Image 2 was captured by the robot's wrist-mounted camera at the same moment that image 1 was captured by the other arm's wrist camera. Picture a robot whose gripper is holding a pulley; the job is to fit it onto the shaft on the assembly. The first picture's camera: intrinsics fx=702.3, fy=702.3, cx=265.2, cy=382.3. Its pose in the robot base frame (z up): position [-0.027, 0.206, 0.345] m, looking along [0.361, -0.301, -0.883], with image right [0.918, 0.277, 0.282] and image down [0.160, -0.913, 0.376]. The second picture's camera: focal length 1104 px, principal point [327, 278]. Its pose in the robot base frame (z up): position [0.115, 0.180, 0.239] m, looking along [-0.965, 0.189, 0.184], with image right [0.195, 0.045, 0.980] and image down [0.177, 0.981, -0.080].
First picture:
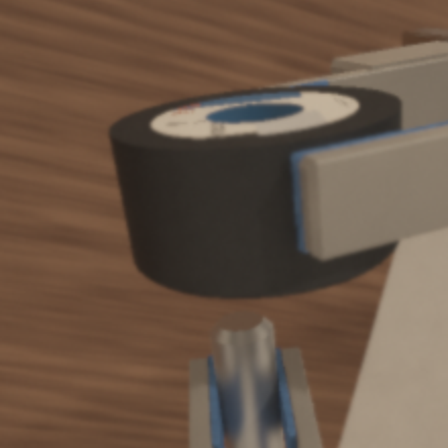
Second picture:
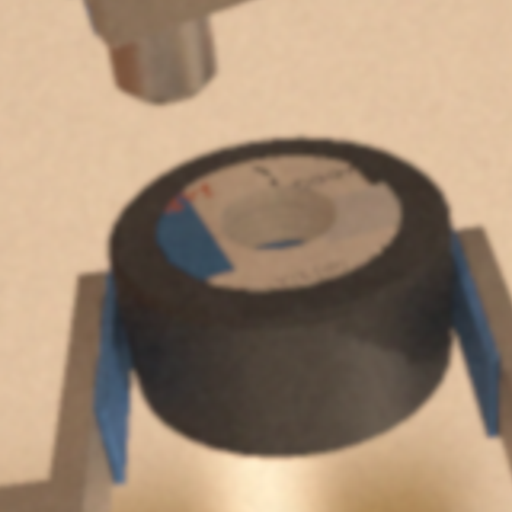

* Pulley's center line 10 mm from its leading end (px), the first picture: [259, 170]
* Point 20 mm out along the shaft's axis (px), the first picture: [225, 191]
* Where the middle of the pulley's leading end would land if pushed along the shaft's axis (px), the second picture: [262, 86]
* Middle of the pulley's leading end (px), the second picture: [278, 216]
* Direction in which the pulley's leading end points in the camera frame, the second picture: [-0.07, -0.81, -0.58]
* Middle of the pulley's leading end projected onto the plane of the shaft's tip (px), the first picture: [275, 341]
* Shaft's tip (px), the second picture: [168, 88]
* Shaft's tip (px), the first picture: [240, 320]
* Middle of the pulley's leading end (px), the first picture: [266, 245]
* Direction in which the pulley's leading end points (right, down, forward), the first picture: [0.09, 0.85, 0.52]

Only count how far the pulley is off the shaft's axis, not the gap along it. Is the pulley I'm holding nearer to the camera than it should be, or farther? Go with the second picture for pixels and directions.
It's nearer than it should be.

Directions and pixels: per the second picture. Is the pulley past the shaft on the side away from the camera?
No
